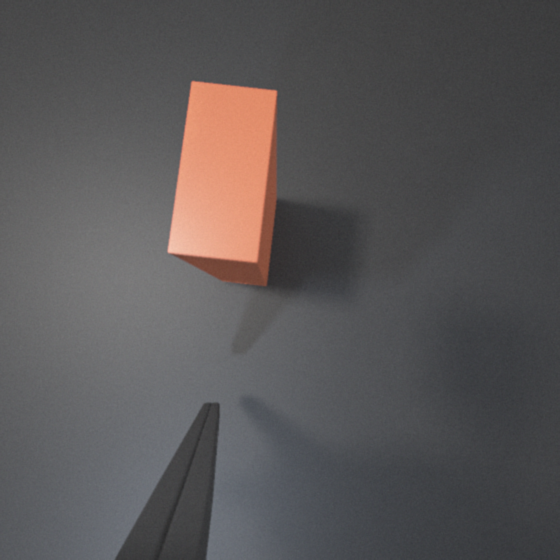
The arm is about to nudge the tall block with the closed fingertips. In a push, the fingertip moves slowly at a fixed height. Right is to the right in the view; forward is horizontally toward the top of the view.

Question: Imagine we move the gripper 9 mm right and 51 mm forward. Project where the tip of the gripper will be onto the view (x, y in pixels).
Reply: (237, 271)

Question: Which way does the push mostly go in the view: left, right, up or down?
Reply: up

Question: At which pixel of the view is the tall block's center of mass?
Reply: (241, 216)

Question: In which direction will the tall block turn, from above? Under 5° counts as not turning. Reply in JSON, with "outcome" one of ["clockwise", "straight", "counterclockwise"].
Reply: {"outcome": "straight"}
